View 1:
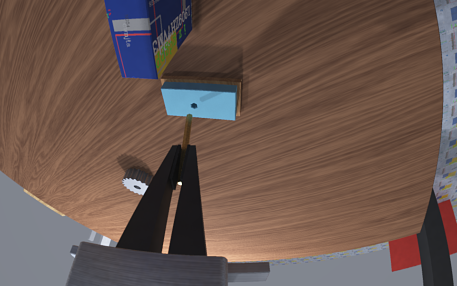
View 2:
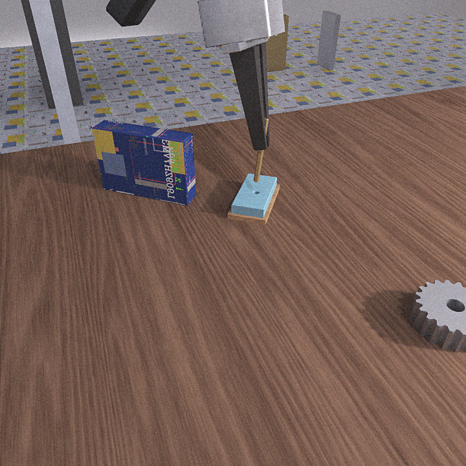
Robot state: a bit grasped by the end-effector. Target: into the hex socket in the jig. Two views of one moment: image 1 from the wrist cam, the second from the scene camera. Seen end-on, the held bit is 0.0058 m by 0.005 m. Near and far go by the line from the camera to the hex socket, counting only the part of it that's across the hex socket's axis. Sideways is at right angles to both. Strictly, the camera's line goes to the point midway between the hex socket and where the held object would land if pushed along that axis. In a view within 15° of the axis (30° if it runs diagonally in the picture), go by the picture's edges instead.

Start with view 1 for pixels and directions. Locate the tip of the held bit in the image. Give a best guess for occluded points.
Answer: [189, 115]

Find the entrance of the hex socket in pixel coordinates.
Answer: [194, 105]

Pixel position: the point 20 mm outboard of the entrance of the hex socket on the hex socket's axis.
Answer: [188, 120]

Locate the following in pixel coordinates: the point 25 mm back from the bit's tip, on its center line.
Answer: [186, 138]

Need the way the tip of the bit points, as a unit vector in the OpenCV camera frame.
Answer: [0.00, -0.81, 0.58]

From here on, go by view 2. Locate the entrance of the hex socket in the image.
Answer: [256, 192]

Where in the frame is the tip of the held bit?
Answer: [256, 181]

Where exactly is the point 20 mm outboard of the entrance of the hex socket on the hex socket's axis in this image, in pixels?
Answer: [256, 175]

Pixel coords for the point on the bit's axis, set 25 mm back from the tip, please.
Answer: [259, 158]

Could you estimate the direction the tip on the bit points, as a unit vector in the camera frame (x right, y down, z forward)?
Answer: [-0.12, 0.86, 0.50]

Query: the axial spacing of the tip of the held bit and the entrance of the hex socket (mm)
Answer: 13.7

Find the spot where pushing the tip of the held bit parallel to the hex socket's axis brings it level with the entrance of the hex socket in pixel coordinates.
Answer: [255, 192]

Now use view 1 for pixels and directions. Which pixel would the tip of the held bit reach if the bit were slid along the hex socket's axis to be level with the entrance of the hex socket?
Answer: [193, 105]

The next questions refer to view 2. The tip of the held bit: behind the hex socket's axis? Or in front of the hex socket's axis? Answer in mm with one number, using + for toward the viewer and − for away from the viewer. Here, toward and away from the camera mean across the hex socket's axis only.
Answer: 0.5

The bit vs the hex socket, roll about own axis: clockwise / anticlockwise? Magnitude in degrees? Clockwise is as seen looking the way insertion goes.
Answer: Unclear from this view: probably between 37° clockwise and 6° anticlockwise. I'd look again from closer, or from another side.

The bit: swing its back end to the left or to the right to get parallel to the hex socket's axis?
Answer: Left

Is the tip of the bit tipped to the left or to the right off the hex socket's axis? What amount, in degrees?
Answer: 6° left

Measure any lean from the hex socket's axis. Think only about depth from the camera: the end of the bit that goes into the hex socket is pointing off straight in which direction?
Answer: Toward the camera

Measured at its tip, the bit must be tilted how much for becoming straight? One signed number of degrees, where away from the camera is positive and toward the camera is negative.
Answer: +7°

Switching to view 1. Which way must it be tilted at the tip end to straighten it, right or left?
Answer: right

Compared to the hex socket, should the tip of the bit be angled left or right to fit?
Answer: Right.
